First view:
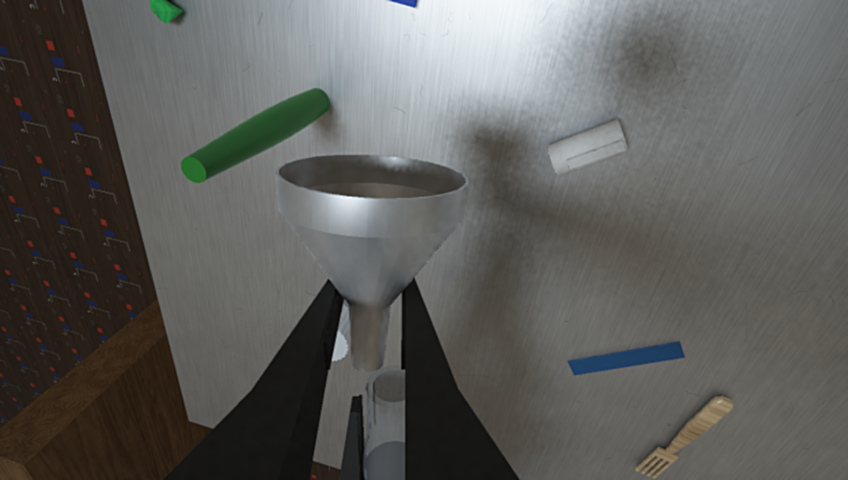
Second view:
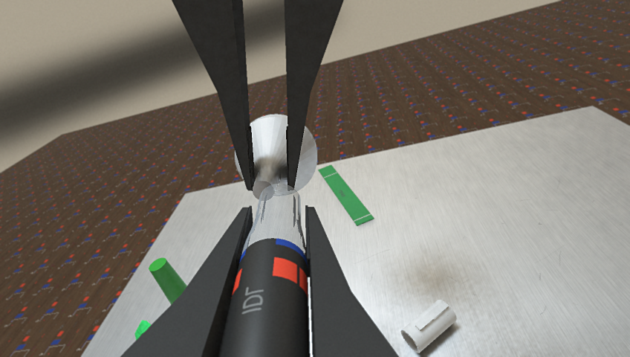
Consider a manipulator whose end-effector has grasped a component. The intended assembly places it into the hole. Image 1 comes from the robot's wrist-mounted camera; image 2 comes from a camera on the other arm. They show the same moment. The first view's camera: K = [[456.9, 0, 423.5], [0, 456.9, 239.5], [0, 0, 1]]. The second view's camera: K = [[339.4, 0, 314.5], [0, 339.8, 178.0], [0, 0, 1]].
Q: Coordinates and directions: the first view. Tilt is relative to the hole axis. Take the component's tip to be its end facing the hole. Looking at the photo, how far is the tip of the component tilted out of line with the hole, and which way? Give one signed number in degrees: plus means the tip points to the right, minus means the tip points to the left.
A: -3.2°

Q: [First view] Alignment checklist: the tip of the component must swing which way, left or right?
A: right

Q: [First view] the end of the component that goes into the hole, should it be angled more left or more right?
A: right

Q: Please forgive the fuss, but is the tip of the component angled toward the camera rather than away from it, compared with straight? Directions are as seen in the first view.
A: Yes

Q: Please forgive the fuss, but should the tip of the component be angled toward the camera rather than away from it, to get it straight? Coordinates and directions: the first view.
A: No

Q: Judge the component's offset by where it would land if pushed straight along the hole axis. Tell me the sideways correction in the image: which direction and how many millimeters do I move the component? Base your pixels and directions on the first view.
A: Right, 9.2 mm

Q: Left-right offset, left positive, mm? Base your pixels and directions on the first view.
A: 9.2 mm

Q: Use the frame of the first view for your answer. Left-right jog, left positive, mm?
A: -9.2 mm
